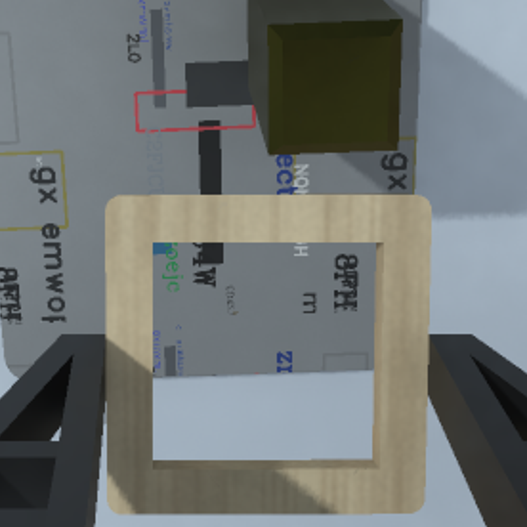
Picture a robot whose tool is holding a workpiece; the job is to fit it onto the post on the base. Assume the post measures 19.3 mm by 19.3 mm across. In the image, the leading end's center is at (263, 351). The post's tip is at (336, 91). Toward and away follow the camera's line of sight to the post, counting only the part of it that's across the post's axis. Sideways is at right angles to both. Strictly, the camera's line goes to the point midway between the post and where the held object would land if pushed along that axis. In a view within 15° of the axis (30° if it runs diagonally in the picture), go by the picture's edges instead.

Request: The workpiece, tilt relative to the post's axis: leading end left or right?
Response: left

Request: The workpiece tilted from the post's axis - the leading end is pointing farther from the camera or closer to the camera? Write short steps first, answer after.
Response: If it were straight, the workpiece would be seen about 25° from end-on
It's seen about 10° from end-on
Its rear end leans 25 - 10 = 15° closer to the camera, so its leading end points farther from the camera
Answer: farther

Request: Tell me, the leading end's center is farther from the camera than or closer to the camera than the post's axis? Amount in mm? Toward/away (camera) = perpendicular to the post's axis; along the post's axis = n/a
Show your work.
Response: Leading end at (263, 351), post at (336, 91)
Gap along the axis ≈ 64.5 mm
Pushed straight on, it lands at (230, 171)
Its miss has a component of 38.0 px farther from the camera
Scale that way ≈ 6.63 px/mm
Offset = 38.0 / 6.63 = 5.7 mm
Answer: farther, 5.7 mm

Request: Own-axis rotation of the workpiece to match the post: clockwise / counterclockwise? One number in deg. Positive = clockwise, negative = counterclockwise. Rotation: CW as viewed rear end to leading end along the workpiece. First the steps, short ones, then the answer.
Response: Across its leading end, its midline runs from (107, 351) to (419, 350)
Matched to the post, that would run from (107, 357) to (419, 344)
So it's rolled about 2° clockwise
Answer: -2

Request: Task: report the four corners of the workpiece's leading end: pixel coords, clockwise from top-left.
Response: (106, 194), (422, 194), (415, 503), (108, 504)

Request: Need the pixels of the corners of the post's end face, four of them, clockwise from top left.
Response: (282, 40), (390, 36), (387, 141), (283, 145)

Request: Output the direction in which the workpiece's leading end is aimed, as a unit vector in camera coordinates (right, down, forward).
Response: [-0.01, -0.12, 0.99]

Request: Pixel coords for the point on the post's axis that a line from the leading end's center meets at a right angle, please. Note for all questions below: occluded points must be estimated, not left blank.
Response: (420, 240)
